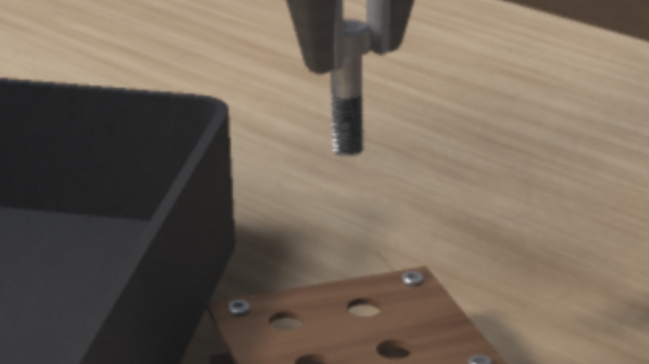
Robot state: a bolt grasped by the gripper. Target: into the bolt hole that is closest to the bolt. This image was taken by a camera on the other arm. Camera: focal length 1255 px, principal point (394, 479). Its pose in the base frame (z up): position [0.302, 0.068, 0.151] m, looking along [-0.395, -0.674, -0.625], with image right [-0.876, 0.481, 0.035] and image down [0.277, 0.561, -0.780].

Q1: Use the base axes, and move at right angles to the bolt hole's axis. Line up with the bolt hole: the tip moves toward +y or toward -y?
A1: -y
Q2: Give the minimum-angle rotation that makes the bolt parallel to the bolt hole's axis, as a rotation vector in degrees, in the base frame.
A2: [-4, -1, 0]
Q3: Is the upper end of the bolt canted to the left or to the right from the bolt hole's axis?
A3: Left
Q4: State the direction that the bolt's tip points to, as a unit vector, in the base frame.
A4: [-0.01, 0.06, -1.00]
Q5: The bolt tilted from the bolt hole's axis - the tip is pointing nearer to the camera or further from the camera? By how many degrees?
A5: Nearer, 3°
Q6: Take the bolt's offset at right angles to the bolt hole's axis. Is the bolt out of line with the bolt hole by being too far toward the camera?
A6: Yes
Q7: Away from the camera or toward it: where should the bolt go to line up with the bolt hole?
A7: Away from it
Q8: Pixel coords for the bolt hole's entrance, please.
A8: (364, 307)
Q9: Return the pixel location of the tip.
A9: (348, 151)
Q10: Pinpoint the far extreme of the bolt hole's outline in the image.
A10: (364, 298)
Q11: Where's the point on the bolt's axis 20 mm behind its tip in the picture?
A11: (345, 43)
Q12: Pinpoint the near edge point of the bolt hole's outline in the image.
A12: (364, 316)
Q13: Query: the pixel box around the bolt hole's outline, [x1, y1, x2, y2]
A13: [346, 298, 381, 316]
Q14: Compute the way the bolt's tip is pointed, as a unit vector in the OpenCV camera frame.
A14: [0.00, 0.81, 0.59]
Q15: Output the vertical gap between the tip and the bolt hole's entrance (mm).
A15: 36.3 mm
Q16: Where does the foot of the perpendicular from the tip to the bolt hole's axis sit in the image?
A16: (368, 142)
